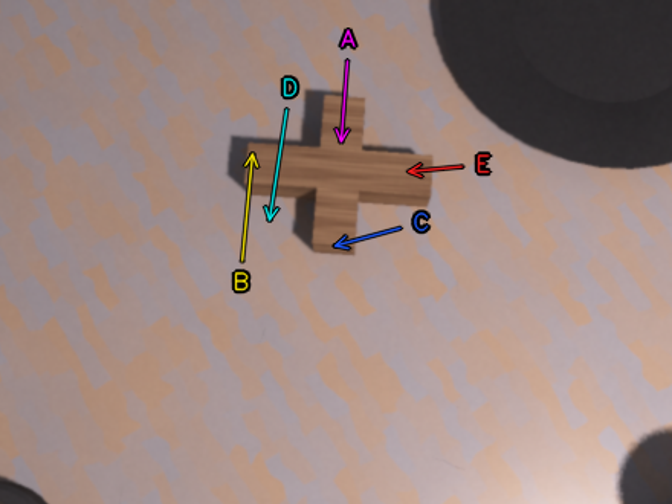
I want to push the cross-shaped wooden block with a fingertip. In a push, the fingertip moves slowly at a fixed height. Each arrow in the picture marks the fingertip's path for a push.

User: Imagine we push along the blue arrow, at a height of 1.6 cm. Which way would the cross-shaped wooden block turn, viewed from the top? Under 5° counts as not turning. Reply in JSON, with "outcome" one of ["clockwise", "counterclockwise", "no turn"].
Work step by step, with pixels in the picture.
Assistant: The push goes from (400, 228) to (335, 245).
In the picture, it goes mostly left.
The center of mass is at (339, 175).
The push's line passes below the center of mass.
Pushing left, below the center of mass, turns it clockwise.
Answer: {"outcome": "clockwise"}
